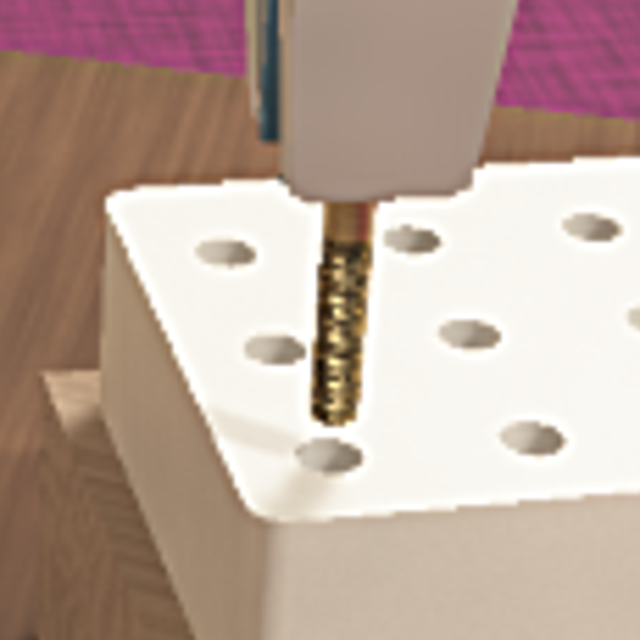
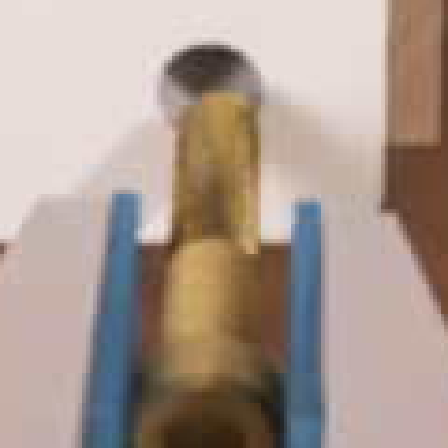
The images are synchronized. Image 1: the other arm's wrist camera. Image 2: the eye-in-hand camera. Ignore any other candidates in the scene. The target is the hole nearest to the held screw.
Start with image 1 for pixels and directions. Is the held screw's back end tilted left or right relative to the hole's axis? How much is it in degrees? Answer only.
0 degrees
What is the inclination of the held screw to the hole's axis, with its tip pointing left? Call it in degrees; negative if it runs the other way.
0
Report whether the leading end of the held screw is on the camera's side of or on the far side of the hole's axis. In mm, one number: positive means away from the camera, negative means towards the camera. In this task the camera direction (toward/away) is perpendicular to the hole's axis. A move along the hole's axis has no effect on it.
-1
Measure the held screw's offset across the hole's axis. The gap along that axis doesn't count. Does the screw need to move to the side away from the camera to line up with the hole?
Yes
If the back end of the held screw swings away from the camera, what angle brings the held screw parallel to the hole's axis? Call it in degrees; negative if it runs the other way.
0
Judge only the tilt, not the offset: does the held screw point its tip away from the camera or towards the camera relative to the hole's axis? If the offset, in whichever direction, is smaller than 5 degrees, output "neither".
neither
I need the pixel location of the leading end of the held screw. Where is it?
(333, 414)
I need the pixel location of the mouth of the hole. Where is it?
(329, 455)
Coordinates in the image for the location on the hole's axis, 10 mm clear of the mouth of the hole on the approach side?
(337, 362)
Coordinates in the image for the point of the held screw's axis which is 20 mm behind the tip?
(348, 221)
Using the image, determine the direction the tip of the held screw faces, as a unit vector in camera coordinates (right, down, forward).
[-0.06, 0.84, 0.54]
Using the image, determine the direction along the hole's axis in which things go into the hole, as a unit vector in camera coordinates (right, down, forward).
[-0.06, 0.84, 0.53]
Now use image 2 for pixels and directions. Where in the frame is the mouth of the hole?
(210, 91)
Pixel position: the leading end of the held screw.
(218, 128)
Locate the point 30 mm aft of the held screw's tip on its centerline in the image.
(207, 378)
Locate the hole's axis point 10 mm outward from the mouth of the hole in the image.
(206, 162)
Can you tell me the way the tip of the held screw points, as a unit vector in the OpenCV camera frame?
[0.01, -0.43, 0.90]
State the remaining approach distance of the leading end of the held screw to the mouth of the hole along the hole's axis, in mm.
5 mm
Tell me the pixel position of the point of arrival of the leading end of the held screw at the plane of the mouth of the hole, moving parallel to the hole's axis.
(220, 95)
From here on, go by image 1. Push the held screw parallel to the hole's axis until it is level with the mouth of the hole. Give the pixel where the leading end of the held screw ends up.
(329, 459)
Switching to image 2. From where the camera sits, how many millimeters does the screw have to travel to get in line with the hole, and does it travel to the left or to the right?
1 mm, to the left
